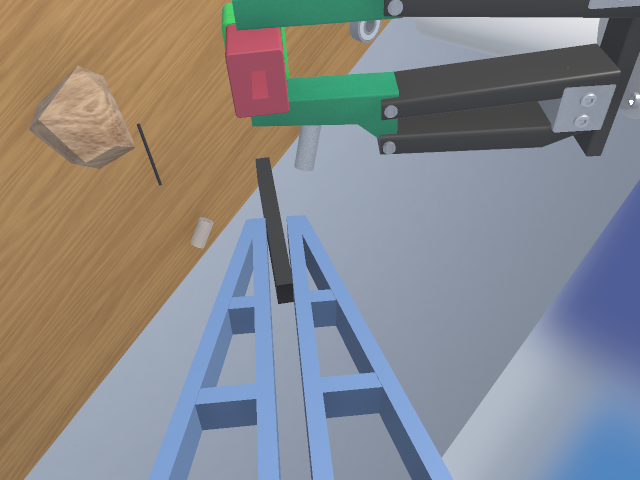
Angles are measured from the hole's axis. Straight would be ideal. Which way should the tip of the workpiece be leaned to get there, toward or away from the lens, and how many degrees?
Away from the lens, 8°
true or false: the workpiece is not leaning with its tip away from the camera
true
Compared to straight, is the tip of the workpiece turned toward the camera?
Yes
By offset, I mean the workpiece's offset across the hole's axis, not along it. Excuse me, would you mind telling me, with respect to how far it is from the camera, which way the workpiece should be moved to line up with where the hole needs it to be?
Nearer the camera
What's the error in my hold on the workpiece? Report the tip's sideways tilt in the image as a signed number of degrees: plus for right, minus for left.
-5°
